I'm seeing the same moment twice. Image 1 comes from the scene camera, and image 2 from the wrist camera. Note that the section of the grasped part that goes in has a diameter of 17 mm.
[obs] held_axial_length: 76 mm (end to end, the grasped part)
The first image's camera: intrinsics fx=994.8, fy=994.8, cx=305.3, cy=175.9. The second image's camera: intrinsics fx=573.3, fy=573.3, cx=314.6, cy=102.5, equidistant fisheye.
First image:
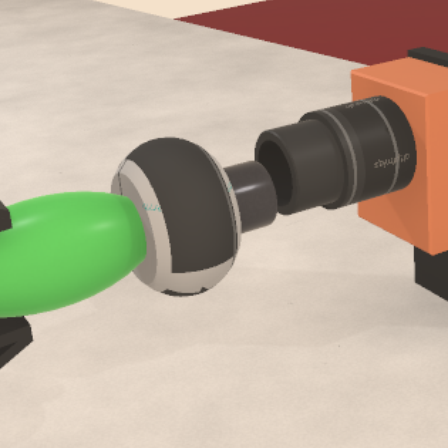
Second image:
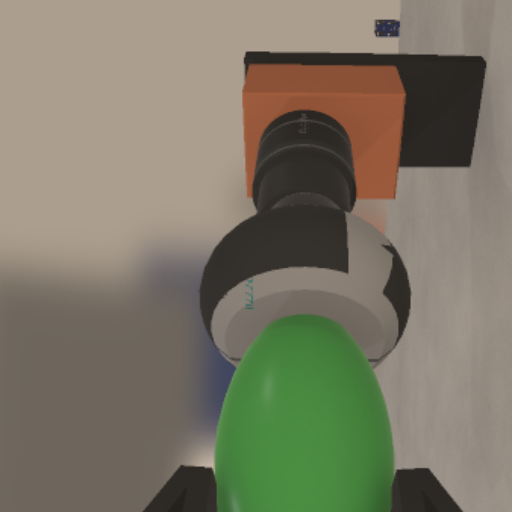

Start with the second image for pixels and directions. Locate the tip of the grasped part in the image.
(305,222)

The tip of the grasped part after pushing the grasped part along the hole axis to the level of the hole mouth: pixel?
(306,199)

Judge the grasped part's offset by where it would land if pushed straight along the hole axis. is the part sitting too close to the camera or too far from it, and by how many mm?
too close to the camera, 8.6 mm

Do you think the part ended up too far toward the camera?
Yes

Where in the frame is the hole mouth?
(303,228)

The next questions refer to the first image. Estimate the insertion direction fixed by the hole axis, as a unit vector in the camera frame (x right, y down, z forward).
[0.85, -0.23, 0.47]

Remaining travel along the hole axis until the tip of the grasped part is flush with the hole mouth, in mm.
8.9 mm

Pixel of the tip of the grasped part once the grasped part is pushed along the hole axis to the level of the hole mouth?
(291,184)

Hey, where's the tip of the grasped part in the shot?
(261,192)

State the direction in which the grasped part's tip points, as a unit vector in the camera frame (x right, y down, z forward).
[0.85, -0.24, 0.47]

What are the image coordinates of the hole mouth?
(275,173)

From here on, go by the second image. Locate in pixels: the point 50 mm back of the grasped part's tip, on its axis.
(304,419)

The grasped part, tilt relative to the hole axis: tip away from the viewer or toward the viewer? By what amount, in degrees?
0°

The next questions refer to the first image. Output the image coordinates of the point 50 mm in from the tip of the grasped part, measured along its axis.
(70,246)

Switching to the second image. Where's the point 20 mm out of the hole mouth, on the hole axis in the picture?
(302,286)

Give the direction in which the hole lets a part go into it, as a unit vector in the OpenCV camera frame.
[-0.01, -0.43, 0.90]

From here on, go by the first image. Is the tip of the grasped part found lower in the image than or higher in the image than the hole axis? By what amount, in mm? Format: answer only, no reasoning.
Lower, 3.8 mm
